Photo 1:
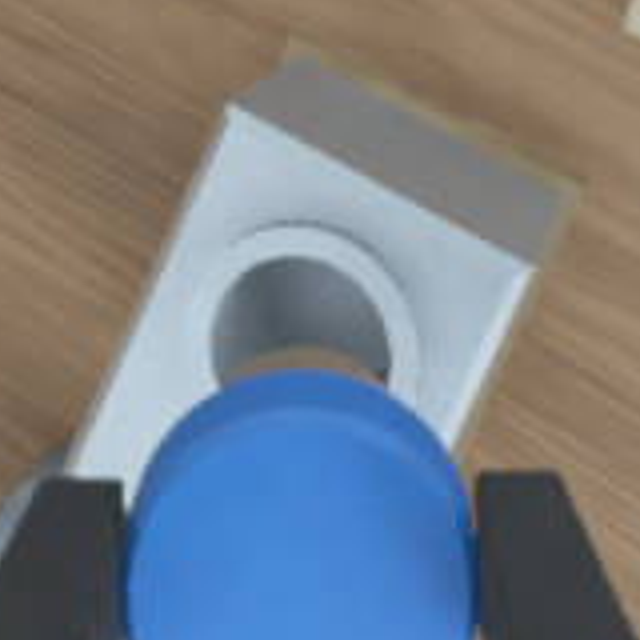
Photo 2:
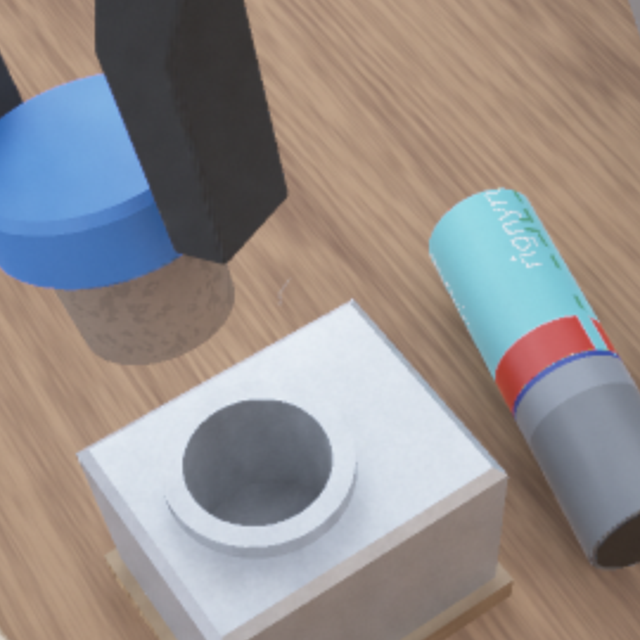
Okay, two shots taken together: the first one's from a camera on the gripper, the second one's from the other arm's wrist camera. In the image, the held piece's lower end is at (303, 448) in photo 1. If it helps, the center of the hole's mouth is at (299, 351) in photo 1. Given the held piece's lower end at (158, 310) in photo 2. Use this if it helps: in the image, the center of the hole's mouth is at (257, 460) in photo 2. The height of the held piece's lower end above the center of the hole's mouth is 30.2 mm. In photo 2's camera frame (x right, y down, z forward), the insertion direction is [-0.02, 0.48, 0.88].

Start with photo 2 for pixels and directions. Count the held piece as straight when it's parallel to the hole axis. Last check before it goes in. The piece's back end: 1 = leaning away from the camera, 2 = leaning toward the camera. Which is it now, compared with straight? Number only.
1
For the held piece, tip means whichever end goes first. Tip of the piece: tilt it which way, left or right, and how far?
7° to the left
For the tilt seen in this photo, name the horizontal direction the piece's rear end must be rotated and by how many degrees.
Right, 7°
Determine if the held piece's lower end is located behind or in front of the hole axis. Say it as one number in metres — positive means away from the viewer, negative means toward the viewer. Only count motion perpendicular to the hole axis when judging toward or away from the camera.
0.0044
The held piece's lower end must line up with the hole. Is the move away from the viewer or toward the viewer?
toward
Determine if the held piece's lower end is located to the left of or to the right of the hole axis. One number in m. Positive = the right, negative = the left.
-0.0077
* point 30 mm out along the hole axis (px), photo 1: (213, 463)
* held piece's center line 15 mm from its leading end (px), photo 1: (301, 538)
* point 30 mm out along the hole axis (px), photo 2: (230, 326)
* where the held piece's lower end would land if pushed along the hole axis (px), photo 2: (196, 447)
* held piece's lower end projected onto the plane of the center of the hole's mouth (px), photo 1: (375, 337)
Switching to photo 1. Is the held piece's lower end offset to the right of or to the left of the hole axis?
right
